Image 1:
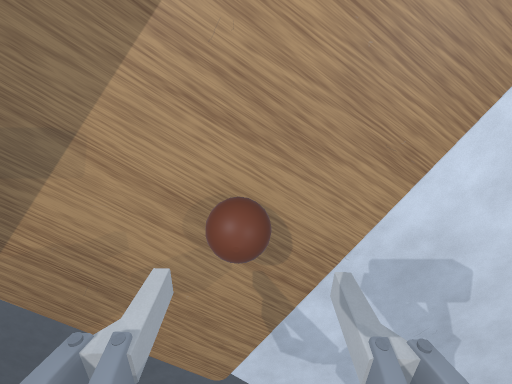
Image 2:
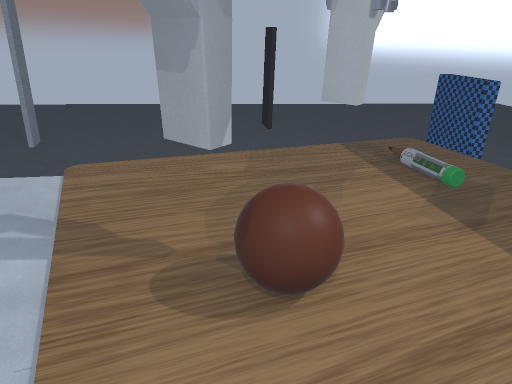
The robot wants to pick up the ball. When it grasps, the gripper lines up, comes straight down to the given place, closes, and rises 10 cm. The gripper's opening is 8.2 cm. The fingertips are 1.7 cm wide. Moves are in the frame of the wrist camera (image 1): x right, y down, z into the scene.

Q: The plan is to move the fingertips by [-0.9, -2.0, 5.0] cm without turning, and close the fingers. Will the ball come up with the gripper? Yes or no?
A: Yes
